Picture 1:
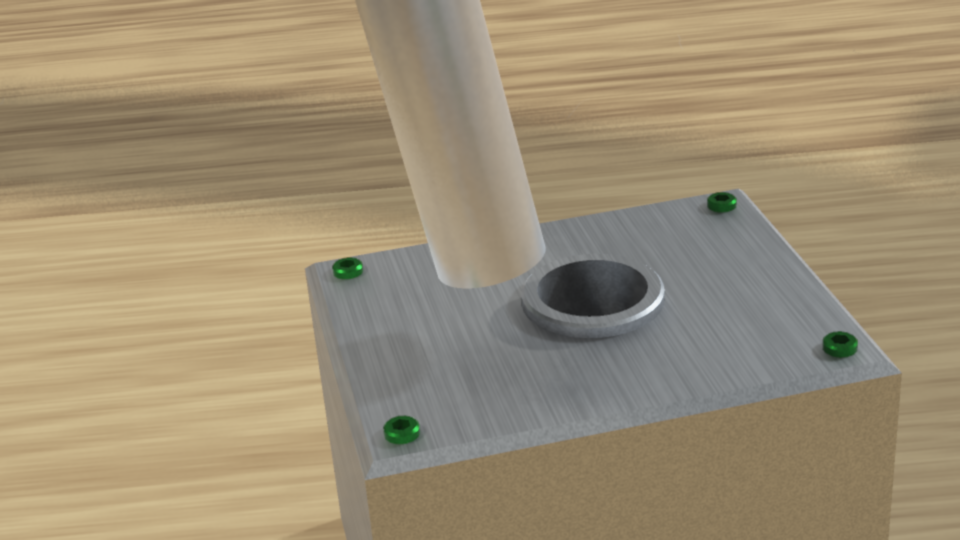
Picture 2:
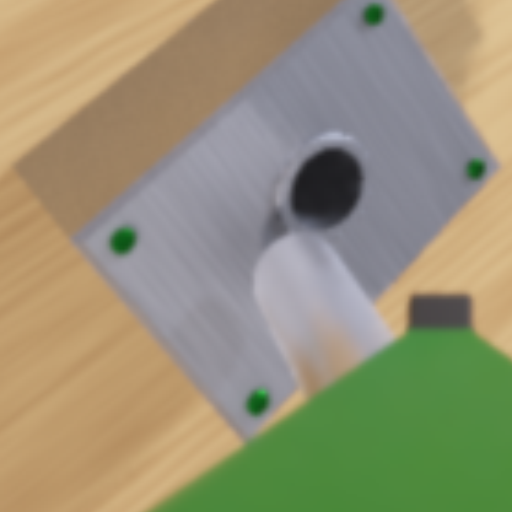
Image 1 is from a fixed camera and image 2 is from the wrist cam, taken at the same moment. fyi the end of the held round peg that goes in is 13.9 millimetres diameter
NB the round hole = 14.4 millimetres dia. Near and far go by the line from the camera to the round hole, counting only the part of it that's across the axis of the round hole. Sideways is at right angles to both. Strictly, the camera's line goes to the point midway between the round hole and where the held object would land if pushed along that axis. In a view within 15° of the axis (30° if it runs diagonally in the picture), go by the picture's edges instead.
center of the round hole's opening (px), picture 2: [327, 188]
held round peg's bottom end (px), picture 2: [295, 275]
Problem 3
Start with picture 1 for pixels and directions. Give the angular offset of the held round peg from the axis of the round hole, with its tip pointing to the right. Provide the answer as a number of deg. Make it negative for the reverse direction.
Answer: 11
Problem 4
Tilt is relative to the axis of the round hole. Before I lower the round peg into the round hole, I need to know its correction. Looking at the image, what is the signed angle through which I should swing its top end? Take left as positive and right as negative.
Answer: -11°
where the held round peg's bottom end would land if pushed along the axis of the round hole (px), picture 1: [495, 316]
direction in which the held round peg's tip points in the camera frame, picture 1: [0.25, 0.87, 0.42]
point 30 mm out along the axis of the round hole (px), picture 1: [584, 73]
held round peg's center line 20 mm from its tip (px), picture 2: [327, 328]
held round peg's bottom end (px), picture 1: [491, 260]
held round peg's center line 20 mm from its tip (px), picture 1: [449, 113]
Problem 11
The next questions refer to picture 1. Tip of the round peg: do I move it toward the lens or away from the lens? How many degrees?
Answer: Away from the lens, 4°
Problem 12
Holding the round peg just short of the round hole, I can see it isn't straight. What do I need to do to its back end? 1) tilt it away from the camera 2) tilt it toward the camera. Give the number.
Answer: 2
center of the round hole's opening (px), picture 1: [592, 287]
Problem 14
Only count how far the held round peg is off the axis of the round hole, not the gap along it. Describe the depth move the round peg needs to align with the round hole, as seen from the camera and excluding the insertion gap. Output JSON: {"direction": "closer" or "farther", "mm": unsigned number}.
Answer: {"direction": "farther", "mm": 6}
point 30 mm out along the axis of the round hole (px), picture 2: [414, 242]
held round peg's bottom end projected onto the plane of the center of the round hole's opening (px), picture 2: [275, 259]
